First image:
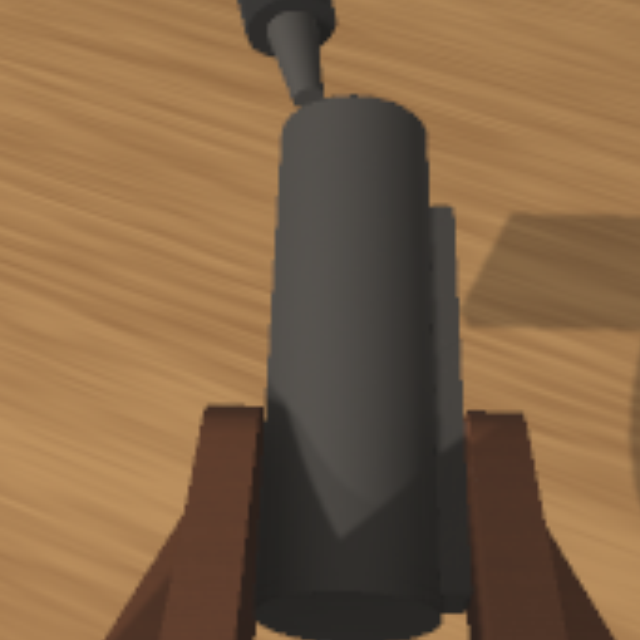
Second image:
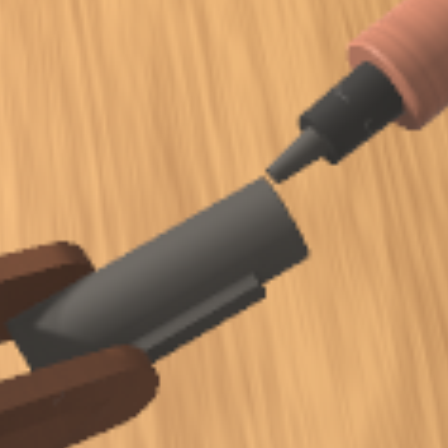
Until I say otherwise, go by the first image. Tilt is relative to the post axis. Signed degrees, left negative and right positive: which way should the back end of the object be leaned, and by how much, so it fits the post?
+13°
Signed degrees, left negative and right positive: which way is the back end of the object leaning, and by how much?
-13°
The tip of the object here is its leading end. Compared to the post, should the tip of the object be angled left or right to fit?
Left.
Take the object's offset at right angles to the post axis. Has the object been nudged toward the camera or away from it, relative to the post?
Away from it
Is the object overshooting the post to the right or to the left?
right
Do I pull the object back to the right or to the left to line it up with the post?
left
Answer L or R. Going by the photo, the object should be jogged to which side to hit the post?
L
